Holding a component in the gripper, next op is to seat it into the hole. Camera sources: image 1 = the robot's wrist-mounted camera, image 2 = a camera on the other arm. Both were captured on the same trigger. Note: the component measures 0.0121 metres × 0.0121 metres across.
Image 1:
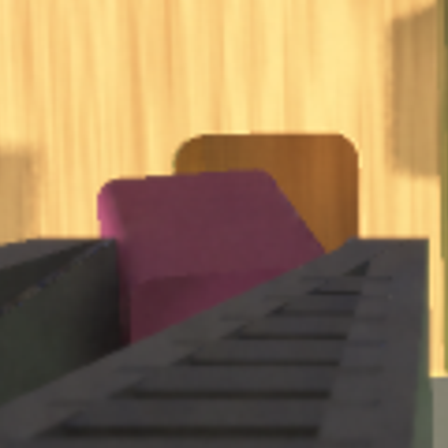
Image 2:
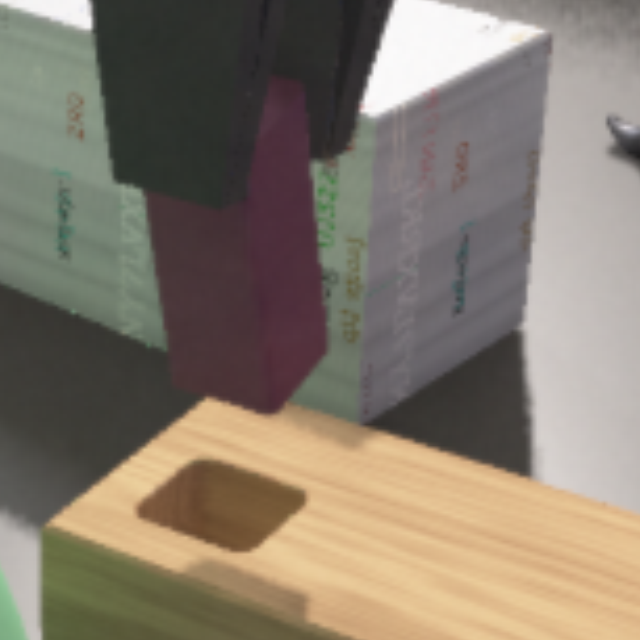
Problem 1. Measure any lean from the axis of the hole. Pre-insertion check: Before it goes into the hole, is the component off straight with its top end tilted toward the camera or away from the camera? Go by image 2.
Its top end is tilted 13° toward the camera.

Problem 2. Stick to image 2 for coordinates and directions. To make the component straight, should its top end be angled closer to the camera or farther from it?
It should be angled farther from the camera.

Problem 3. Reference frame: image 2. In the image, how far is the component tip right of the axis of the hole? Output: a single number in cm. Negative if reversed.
0.24

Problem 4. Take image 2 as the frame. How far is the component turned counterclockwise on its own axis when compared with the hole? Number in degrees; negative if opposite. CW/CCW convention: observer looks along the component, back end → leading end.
0

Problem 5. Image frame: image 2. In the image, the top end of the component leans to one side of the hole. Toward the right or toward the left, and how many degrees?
Toward the left, 7°

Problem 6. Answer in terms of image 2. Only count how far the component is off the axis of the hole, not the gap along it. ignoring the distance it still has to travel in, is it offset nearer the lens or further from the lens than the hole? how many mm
further from the lens, 2.8 mm
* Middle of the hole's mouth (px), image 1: [269, 221]
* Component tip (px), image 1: [189, 257]
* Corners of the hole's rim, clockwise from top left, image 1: [174, 135], [358, 131], [362, 305], [180, 311]
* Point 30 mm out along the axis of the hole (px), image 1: [209, 320]
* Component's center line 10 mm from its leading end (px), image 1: [204, 289]
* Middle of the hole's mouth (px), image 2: [221, 503]
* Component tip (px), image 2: [250, 364]
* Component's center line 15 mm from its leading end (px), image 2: [235, 246]
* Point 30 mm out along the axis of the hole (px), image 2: [230, 237]
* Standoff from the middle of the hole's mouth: 1.47 cm
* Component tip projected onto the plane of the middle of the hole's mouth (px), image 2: [245, 490]
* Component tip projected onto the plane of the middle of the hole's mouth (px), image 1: [221, 214]
